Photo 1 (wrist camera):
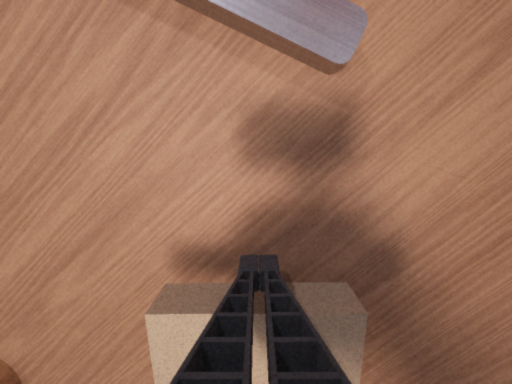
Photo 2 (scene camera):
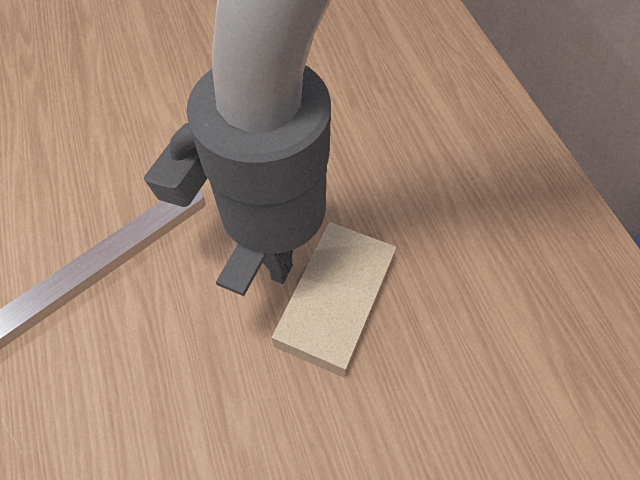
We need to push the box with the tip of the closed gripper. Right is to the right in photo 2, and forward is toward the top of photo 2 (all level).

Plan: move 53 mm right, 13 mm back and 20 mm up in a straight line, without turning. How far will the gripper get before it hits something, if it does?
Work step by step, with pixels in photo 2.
Path of the gripper's tip: (282, 272) to (345, 276)
Height above the table: 12 mm to 32 mm
After 16 mm, a finger hits the box at (304, 277).
Answer: About 16 mm
